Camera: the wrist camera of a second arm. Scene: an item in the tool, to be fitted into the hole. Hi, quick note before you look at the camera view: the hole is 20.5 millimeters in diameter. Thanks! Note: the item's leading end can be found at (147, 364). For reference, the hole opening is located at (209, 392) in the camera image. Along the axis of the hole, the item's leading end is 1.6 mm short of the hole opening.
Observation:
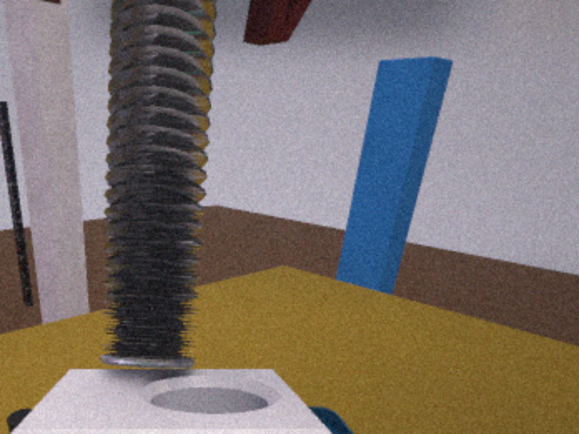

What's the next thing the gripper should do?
Tilt the item's tail end 2.9 deg left and 8.9 deg toward the camera, pivoting on its tip. Shift the item 11.5 mm right and 15.0 mm toward the camera. Then push it straight in.
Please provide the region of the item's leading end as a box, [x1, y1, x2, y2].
[102, 361, 192, 368]
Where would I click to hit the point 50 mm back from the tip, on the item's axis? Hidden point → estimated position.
(159, 102)
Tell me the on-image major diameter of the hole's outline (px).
119 px
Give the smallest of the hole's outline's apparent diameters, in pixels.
32 px
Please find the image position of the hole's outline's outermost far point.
(205, 377)
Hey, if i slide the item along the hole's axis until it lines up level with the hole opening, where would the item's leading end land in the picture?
(147, 372)
